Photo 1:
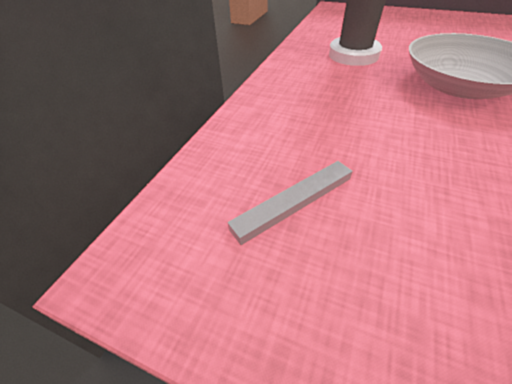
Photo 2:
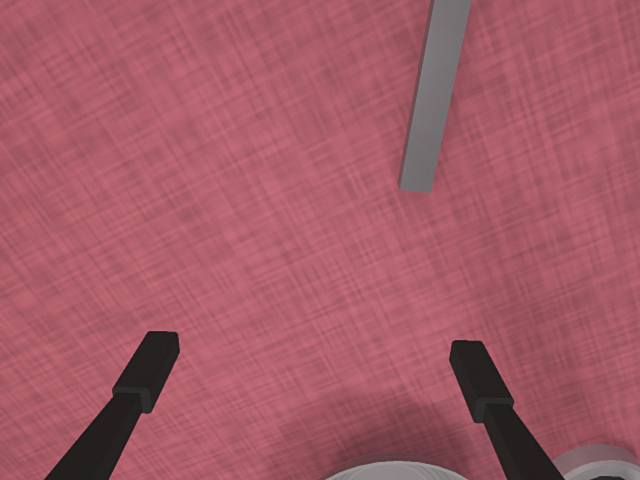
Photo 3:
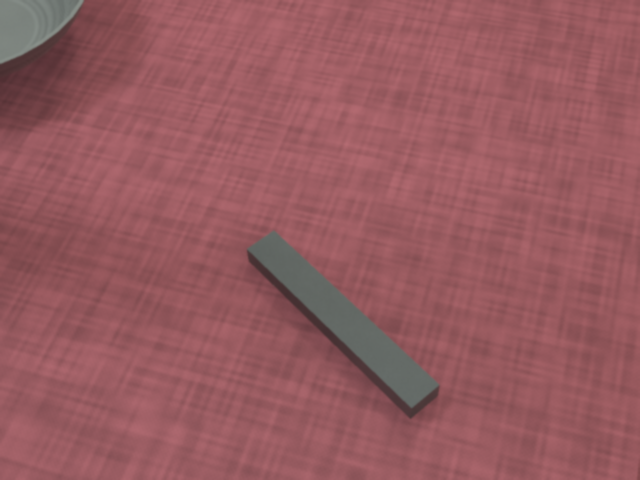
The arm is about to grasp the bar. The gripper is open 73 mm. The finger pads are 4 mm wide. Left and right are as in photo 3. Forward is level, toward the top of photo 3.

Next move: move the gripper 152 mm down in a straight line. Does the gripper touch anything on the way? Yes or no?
No
